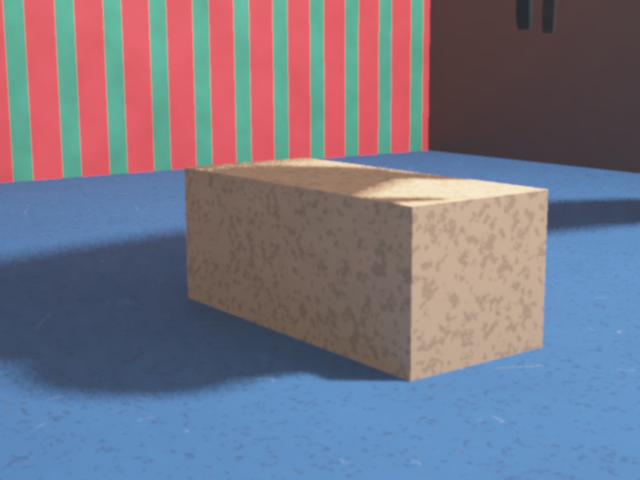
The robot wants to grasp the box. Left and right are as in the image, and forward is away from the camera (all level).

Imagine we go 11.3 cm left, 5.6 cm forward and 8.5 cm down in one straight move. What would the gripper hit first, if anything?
The box
